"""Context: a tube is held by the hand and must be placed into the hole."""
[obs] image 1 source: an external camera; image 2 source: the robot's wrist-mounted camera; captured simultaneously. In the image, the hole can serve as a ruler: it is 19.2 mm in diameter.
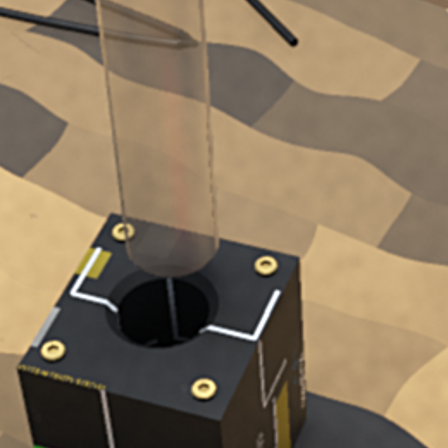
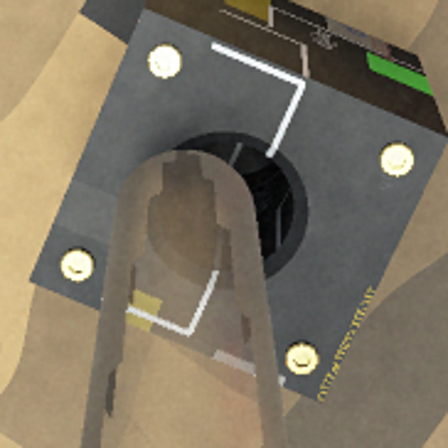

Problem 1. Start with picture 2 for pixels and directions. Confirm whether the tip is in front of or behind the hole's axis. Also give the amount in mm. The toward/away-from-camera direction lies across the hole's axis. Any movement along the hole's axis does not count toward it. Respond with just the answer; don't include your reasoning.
2.5 mm in front
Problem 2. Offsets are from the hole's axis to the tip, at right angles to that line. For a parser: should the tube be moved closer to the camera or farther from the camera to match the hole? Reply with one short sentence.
It should be moved farther from the camera.
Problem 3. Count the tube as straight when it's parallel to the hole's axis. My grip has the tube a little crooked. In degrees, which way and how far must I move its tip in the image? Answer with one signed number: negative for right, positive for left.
-3°
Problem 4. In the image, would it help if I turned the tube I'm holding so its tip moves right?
Yes
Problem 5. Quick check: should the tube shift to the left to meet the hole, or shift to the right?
It should shift to the right.
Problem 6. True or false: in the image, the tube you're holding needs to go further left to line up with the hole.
False
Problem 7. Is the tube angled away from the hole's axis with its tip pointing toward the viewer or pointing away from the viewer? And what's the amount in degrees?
1 deg away
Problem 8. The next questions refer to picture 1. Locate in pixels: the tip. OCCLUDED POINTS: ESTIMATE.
(173,244)
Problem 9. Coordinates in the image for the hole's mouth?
(162,305)
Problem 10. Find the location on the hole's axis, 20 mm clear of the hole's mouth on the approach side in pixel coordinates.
(153,237)
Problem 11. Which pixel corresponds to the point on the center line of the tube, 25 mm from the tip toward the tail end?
(164,158)
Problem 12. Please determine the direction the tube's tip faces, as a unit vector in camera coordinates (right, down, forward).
[-0.02, 0.69, 0.73]
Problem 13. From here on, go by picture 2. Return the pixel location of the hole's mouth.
(225,211)
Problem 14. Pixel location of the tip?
(184,215)
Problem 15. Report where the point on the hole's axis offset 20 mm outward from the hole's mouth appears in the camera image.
(220,258)
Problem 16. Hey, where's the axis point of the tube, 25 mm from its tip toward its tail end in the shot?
(184,277)
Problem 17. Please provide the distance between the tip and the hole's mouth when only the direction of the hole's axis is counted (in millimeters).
12.4
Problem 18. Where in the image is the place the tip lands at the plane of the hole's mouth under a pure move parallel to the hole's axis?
(189,188)
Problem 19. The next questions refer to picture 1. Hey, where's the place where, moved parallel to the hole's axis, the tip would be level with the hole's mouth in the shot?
(177,286)
